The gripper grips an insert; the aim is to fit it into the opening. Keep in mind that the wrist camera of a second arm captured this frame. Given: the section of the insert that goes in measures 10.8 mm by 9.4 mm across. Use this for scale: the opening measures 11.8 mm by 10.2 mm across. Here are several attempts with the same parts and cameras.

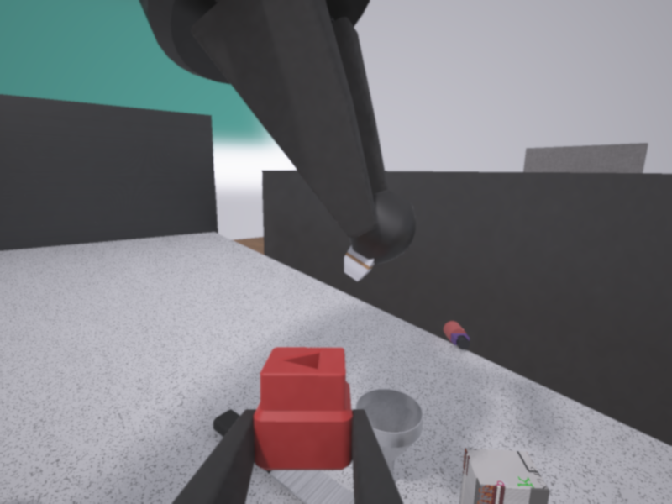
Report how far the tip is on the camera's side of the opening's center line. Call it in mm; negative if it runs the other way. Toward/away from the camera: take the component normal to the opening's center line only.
-25.9
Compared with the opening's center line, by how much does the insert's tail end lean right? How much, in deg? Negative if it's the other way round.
+29
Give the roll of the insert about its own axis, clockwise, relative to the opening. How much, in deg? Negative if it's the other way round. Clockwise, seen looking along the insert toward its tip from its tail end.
+13
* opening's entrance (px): (305, 358)
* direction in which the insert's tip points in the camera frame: [-0.49, 0.87, 0.07]

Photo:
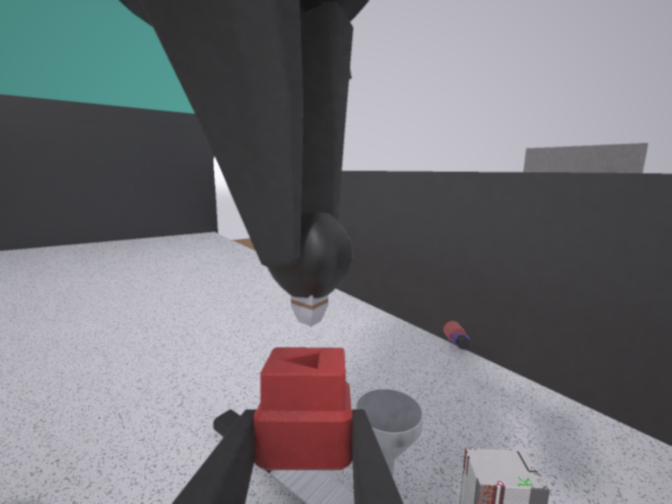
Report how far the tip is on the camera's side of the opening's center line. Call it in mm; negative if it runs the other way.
-5.0
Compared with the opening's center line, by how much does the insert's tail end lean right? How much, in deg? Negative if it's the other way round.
0
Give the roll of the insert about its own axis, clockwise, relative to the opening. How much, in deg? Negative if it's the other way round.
+22
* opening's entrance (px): (305, 358)
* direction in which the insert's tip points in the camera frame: [0.00, 1.00, 0.04]

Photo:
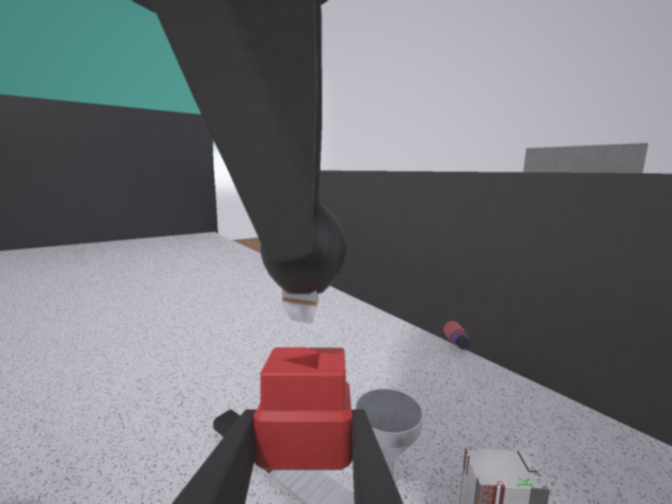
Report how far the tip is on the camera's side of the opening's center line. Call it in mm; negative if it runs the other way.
0.0
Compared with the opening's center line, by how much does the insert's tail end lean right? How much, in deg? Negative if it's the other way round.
0
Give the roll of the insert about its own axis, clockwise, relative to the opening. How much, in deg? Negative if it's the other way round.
0
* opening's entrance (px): (305, 358)
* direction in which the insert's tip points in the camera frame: [0.00, 1.00, 0.06]

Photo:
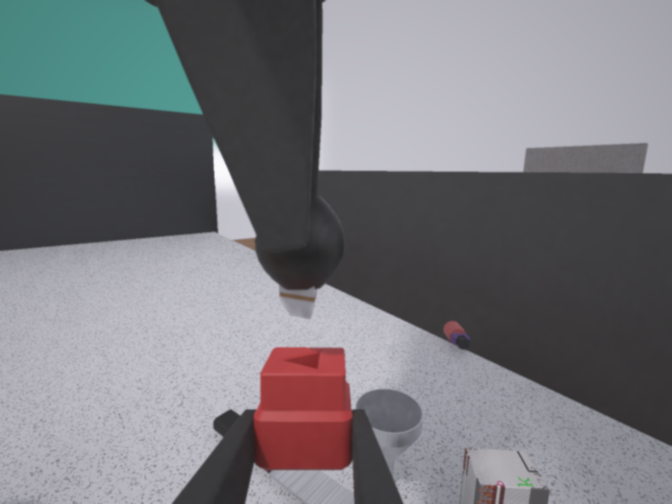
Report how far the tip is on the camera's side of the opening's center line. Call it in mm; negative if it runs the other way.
+1.7
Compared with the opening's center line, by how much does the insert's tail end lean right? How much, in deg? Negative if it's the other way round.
-2
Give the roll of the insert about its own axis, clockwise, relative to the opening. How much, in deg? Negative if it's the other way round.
0
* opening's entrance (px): (305, 358)
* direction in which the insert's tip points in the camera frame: [0.02, 0.99, 0.15]
